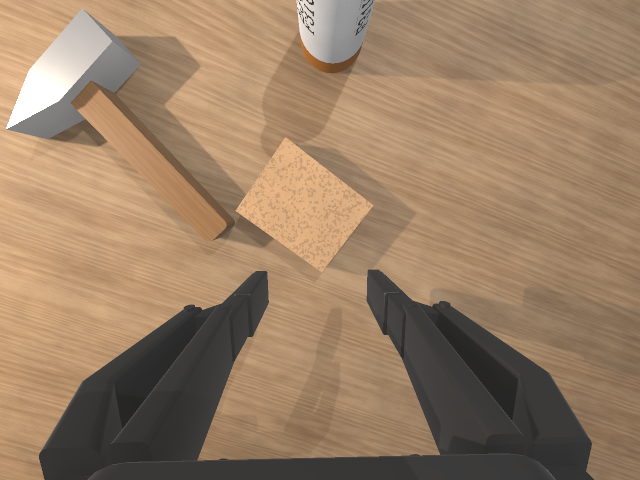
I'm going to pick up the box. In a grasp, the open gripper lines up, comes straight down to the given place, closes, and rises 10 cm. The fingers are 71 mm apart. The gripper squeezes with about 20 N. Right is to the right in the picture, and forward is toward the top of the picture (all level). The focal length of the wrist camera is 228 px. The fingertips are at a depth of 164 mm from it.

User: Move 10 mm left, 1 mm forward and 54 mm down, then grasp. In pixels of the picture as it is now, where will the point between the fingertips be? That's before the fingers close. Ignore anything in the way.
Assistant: (306, 264)

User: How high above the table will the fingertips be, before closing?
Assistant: 14 mm

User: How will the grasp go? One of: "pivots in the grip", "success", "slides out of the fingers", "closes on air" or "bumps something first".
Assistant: slides out of the fingers

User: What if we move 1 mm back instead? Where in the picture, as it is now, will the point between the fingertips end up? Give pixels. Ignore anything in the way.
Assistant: (317, 287)

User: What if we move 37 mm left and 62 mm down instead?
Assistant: (279, 264)

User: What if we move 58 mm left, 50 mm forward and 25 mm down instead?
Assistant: (244, 214)

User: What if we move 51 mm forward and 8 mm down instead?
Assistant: (317, 214)
